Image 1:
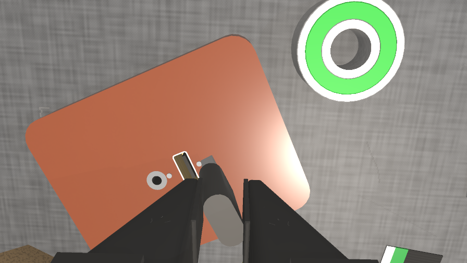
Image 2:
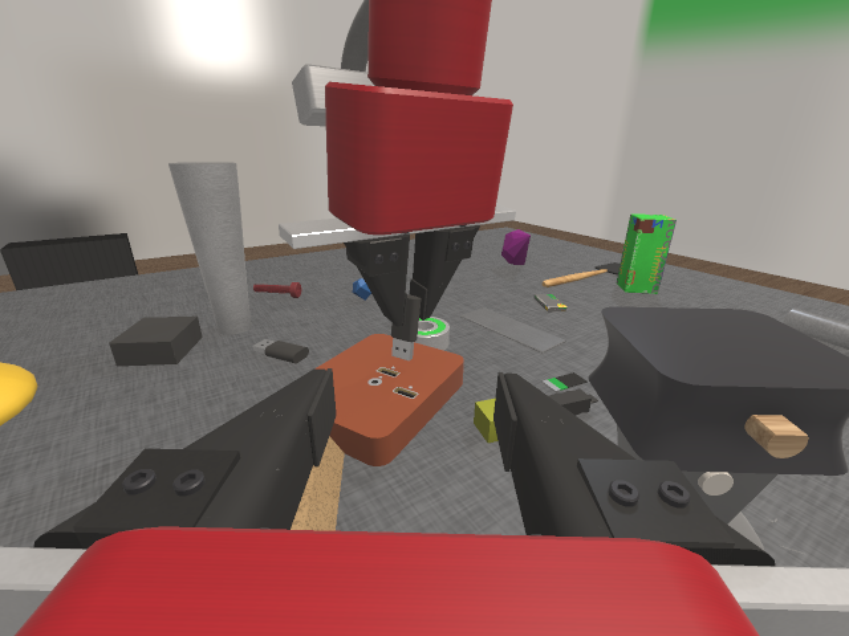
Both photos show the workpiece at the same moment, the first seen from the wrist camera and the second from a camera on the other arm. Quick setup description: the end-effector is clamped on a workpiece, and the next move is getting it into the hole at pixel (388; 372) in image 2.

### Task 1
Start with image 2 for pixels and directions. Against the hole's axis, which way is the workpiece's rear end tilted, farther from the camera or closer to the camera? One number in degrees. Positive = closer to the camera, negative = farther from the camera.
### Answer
-6
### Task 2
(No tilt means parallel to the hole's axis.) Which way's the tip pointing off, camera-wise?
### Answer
Toward the camera.
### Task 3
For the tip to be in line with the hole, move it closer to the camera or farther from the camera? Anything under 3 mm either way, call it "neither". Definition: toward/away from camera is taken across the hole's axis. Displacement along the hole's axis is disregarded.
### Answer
closer
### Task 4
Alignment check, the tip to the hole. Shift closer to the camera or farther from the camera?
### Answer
closer
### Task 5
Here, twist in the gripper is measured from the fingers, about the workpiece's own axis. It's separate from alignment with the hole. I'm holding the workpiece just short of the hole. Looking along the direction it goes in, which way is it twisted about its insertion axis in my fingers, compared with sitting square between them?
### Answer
Counterclockwise
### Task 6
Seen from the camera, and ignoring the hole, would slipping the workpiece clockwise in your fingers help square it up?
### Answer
Yes
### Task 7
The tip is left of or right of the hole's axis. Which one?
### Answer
right
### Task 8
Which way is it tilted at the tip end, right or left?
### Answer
left
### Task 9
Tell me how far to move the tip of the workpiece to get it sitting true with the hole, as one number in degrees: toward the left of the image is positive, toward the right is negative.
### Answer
-6°
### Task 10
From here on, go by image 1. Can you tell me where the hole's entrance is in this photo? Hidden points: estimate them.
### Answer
(186, 168)
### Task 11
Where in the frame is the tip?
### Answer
(213, 171)
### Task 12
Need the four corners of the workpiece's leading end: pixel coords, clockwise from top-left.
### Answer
(200, 160), (211, 154), (226, 182), (215, 187)
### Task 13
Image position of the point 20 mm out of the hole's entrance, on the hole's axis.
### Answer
(178, 192)
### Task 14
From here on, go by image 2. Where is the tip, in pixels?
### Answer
(402, 357)
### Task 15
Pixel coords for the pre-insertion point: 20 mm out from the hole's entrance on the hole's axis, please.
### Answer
(387, 341)
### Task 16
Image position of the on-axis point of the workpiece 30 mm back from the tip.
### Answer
(406, 308)
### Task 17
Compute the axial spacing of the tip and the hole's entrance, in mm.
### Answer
5.6 mm
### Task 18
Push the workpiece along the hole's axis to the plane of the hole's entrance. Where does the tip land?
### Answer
(402, 365)
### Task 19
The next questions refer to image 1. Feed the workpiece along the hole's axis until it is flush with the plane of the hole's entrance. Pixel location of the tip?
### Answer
(214, 165)
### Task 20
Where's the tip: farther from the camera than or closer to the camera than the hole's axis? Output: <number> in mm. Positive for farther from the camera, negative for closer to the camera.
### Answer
-3.9
